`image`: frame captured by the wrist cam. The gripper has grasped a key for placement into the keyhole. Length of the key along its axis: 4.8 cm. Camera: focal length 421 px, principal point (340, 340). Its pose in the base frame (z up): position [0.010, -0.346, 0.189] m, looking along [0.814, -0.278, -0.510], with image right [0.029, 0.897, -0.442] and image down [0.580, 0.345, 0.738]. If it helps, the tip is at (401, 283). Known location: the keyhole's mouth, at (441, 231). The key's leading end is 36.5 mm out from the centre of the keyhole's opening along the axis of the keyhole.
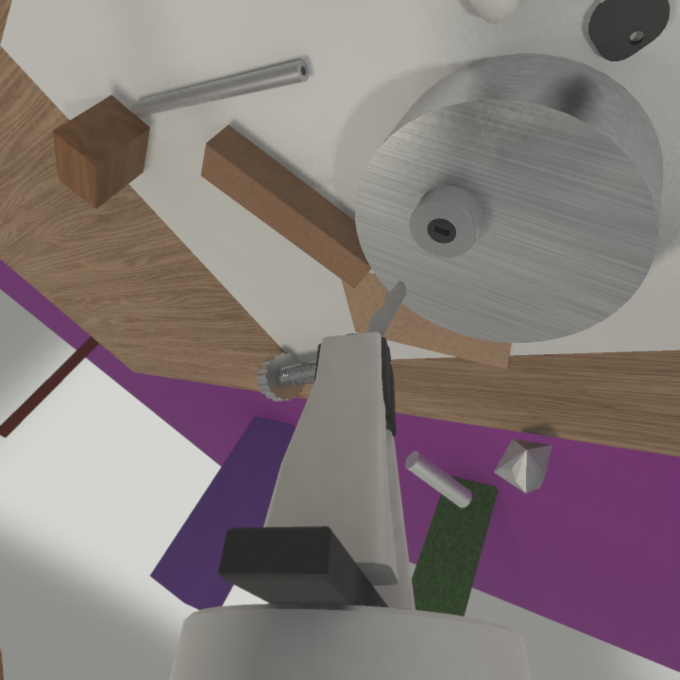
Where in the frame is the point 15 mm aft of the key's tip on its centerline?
(385, 311)
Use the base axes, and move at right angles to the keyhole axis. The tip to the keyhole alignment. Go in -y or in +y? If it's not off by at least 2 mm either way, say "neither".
+y
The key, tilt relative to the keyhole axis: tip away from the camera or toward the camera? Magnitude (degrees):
3° away
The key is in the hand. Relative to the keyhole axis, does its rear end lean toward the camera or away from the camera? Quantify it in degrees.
3° toward
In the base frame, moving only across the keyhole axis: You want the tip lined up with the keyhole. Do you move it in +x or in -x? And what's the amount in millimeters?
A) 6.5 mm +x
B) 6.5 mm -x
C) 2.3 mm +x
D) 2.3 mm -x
C
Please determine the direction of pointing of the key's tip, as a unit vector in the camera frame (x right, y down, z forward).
[0.45, -0.71, 0.55]
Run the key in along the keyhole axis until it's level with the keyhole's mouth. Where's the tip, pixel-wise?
(434, 224)
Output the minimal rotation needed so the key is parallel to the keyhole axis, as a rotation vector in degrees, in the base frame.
[0, 3, 0]
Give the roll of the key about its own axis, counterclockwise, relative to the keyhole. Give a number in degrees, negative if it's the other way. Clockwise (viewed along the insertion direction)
15
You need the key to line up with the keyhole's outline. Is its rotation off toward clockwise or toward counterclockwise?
It's off toward counterclockwise.
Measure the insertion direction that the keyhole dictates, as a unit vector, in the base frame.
[0.00, 0.00, -1.00]
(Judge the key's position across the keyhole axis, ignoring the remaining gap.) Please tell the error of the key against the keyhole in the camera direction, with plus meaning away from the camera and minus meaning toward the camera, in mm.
-1.4 mm
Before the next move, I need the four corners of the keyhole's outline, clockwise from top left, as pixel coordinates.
(434, 225), (450, 230), (448, 236), (432, 231)
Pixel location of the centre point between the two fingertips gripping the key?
(357, 360)
